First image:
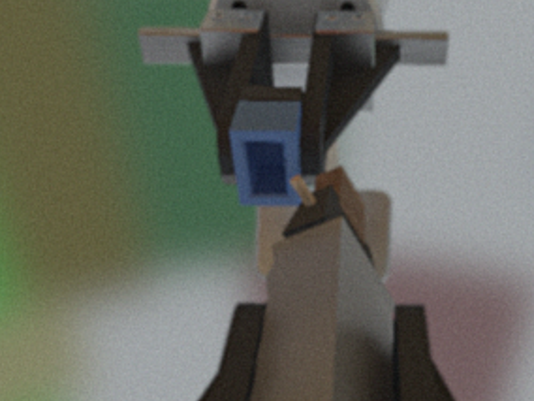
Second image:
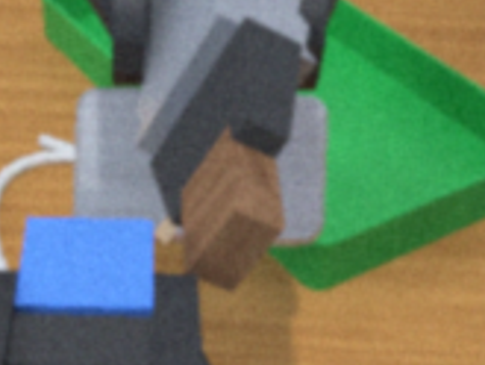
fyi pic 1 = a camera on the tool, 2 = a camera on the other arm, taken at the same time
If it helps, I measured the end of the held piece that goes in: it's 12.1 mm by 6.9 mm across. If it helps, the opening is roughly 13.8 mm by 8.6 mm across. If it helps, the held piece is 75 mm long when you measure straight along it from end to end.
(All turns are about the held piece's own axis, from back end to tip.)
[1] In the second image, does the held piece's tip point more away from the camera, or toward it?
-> toward

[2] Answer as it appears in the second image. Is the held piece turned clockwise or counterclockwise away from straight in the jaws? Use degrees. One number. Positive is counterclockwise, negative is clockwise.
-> -26.4

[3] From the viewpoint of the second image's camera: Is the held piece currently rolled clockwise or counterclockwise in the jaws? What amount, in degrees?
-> clockwise, 26.4°
